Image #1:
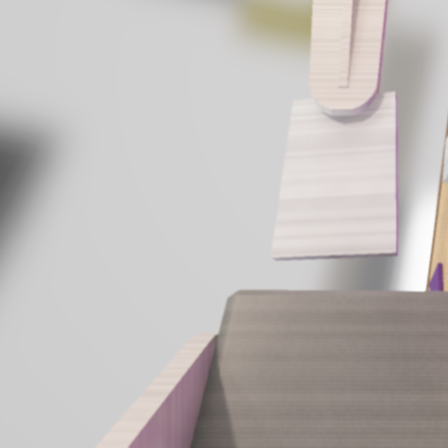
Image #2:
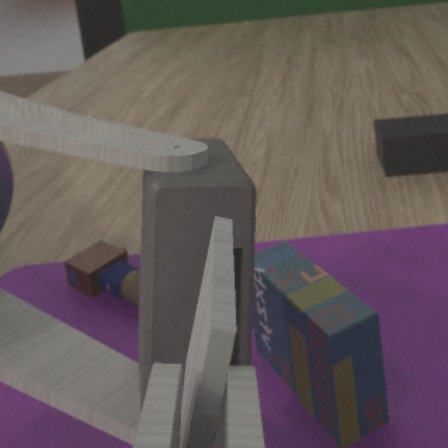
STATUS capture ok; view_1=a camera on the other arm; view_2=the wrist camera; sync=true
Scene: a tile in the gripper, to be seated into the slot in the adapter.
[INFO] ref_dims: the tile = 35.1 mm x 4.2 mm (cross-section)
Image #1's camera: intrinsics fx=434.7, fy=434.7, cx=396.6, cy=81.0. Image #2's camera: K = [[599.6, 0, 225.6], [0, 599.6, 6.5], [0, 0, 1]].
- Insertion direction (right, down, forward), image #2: [-0.16, -0.01, 0.99]

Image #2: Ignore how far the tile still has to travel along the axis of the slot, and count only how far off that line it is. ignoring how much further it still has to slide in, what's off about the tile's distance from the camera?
it's too close

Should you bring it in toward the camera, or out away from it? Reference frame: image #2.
Out away from it
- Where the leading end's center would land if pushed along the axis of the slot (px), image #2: [202, 266]
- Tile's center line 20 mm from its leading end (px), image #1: [339, 186]

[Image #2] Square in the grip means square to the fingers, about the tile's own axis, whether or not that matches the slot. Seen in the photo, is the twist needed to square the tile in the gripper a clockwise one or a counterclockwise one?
It's a counterclockwise twist.

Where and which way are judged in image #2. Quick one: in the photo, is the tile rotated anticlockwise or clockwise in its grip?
It's rotated clockwise in its grip.
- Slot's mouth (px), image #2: [231, 317]
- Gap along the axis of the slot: 13 mm
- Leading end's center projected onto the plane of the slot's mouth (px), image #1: [329, 306]
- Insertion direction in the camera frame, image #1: [0.00, 0.73, -0.68]
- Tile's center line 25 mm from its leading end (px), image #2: [206, 347]
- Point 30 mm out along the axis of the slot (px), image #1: [385, 211]
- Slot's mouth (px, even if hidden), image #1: [382, 315]

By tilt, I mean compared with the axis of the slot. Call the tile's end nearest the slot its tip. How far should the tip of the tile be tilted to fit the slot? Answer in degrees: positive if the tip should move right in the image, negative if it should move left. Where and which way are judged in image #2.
-8.6°
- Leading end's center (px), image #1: [334, 257]
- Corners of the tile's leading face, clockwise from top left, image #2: [215, 215], [232, 219], [203, 362], [186, 359]
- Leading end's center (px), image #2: [209, 289]
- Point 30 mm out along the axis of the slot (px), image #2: [255, 389]

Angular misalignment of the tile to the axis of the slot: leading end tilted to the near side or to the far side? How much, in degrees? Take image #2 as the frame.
Far side, 3.5 degrees

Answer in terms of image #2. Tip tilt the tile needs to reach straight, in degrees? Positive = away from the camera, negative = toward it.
-3.5°

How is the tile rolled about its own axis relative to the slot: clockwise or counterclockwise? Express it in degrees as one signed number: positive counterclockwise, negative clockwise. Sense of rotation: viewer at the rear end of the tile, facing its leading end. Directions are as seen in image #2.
-9.7

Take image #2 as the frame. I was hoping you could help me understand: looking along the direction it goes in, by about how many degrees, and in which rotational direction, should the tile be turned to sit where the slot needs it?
9.7° counterclockwise
